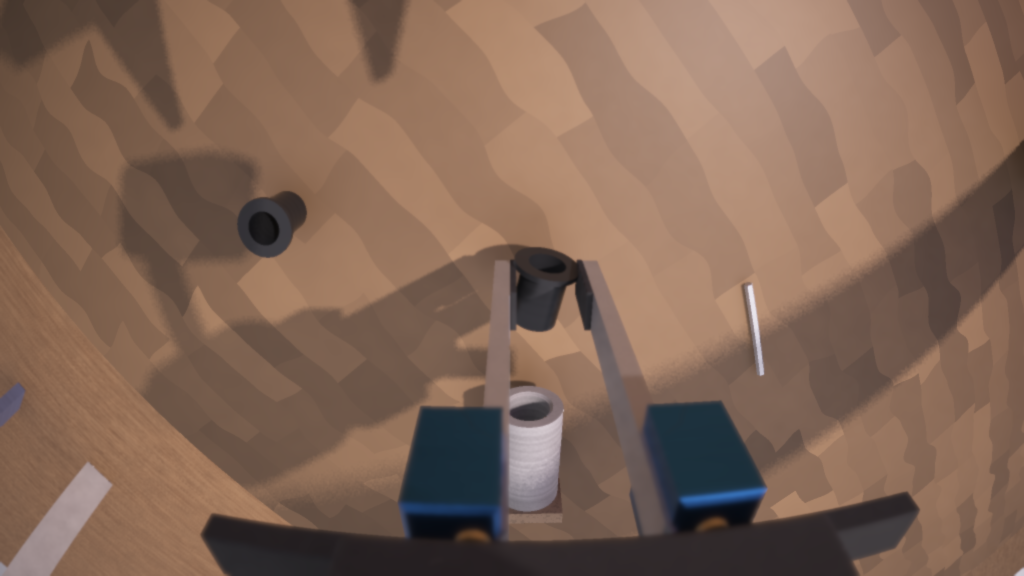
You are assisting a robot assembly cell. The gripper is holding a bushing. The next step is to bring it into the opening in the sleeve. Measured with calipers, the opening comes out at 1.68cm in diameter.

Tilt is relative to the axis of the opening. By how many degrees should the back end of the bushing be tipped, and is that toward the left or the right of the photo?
11.4°, toward the left.
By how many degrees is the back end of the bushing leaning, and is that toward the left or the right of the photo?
11.4°, toward the right.
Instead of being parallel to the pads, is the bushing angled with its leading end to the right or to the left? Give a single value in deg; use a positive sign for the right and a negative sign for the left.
-11.1
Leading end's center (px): (533, 317)
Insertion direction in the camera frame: [0.00, 0.91, 0.41]
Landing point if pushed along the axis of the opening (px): (531, 405)
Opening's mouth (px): (528, 405)
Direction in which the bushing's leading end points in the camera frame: [-0.19, 0.83, 0.52]
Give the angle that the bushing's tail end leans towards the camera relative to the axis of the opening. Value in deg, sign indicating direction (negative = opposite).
7.4
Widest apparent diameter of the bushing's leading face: 46 px
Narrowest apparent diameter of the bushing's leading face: 26 px
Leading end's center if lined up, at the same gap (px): (530, 317)
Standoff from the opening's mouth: 39 mm
